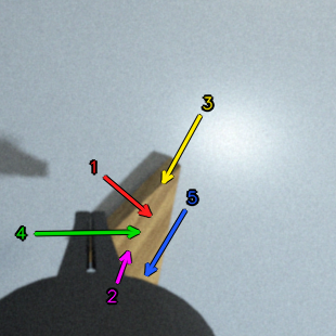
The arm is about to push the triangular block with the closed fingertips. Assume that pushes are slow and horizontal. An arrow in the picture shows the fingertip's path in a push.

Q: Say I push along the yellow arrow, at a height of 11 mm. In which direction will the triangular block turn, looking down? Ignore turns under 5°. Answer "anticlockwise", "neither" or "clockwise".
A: neither

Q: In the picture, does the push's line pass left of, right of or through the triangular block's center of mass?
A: Through it

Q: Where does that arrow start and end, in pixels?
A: From (199, 116) to (163, 181)
